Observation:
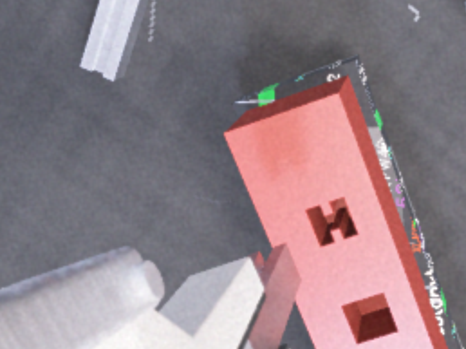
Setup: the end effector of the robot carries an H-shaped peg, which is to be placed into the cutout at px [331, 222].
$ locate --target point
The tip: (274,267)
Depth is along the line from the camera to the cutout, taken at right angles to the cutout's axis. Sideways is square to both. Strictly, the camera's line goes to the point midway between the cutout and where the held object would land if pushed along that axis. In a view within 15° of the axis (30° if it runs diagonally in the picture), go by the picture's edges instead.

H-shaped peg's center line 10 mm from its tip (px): (267,283)
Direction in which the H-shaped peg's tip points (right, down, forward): [-0.02, -0.35, 0.94]
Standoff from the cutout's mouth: 23 mm
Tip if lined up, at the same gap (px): (321,255)
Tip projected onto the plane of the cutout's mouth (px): (289,233)
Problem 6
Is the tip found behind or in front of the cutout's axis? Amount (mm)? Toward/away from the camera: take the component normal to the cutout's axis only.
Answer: Behind, 6 mm
